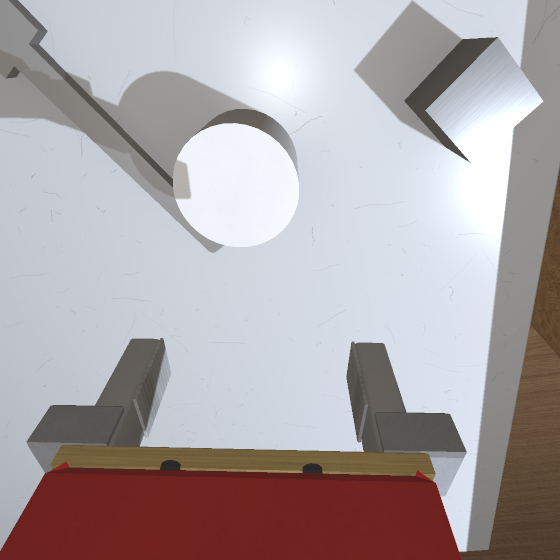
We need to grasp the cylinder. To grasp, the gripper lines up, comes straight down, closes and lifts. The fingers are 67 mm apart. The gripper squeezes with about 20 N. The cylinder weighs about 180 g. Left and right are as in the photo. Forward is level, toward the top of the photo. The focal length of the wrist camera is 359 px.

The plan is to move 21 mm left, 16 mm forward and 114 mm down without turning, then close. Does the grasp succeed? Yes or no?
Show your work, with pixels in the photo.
Open fingertips: (182, 203) and (291, 204)
Their height above the table: 34 mm
Way in: a finger hits the cylinder at (291, 218).
Answer: No
